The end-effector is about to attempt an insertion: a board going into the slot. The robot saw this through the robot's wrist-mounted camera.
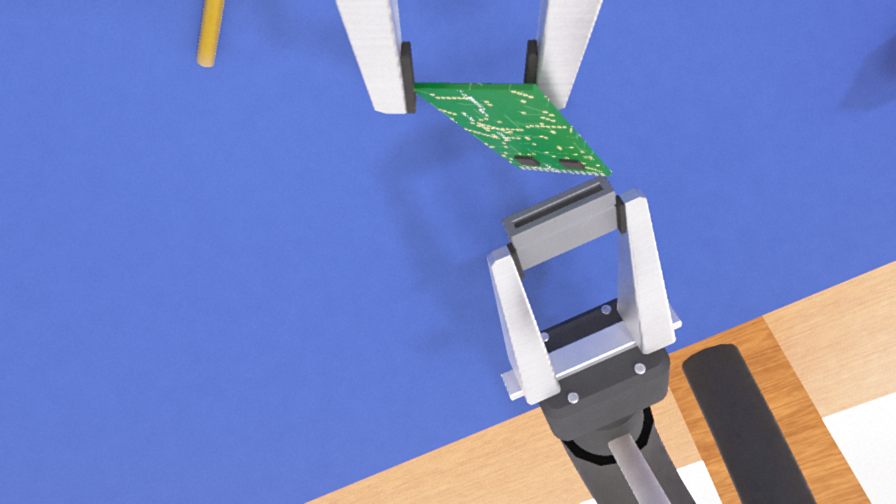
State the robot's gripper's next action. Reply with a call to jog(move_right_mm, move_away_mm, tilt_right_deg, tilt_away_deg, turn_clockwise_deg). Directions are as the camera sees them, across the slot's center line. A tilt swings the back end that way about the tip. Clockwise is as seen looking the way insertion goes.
jog(-4.0, -3.5, 14, 19, -40)
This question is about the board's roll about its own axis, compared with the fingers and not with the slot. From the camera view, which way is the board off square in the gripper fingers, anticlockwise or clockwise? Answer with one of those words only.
clockwise
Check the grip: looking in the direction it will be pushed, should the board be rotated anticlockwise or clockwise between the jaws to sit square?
It should be rotated anticlockwise between the jaws.
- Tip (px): [563, 170]
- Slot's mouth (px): [557, 205]
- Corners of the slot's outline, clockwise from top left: [512, 221], [599, 182], [603, 188], [515, 227]
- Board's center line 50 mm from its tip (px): [502, 116]
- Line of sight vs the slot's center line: 35 degrees
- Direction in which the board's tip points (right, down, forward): [0.45, 0.15, 0.88]
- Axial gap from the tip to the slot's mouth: 13.0 mm
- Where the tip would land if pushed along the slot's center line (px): [568, 194]
